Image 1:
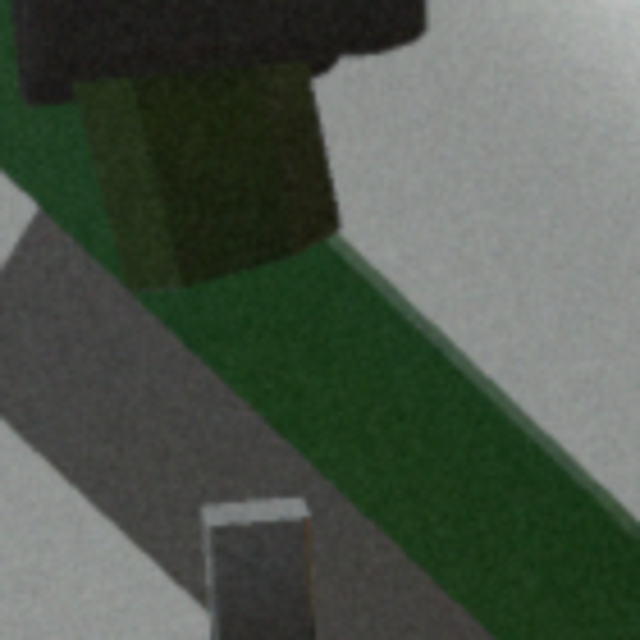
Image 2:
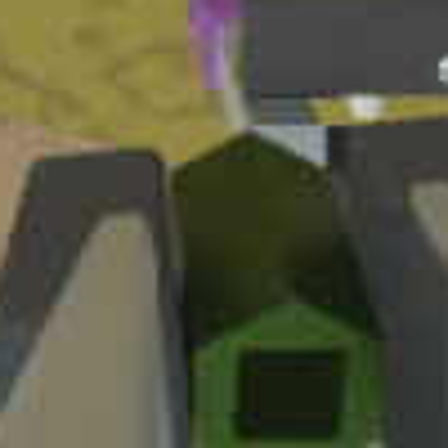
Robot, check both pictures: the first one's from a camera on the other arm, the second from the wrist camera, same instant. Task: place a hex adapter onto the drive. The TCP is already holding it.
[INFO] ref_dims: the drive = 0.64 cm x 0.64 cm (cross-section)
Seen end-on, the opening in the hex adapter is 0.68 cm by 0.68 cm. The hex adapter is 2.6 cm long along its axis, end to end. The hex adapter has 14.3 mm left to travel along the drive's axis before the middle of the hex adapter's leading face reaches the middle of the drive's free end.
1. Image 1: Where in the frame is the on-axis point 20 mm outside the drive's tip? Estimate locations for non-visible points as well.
(234, 161)

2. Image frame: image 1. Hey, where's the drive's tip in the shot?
(254, 511)

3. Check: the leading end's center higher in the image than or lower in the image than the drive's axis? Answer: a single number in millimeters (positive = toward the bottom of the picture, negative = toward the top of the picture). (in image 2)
0

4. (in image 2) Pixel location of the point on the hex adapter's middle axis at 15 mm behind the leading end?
(268, 306)

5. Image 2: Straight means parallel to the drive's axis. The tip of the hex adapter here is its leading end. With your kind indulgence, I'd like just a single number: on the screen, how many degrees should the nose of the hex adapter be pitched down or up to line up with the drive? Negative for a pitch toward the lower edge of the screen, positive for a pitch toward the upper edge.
-11°

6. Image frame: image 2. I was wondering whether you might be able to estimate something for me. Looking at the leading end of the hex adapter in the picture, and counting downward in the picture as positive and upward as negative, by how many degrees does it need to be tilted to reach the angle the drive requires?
+11°

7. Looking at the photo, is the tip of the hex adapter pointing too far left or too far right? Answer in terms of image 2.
It's pointing too far left.

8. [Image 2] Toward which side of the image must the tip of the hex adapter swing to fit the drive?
Right

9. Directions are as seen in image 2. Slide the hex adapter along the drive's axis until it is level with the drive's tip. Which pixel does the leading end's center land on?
(233, 163)

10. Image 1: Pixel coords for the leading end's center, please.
(234, 263)

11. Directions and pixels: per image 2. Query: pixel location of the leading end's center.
(245, 208)

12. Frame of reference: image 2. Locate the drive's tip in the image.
(286, 162)

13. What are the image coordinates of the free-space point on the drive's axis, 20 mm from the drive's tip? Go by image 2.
(312, 228)

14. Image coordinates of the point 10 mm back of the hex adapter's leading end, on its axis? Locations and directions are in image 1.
(193, 89)

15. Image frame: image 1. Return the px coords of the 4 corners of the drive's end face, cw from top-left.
(201, 505), (300, 496), (310, 516), (205, 526)

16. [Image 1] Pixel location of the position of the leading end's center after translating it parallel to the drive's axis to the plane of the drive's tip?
(248, 497)

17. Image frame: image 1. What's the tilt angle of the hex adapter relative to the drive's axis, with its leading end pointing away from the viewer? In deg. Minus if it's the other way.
+3

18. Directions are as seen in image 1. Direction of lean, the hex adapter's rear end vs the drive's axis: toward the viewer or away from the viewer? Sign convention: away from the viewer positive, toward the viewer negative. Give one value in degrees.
-3
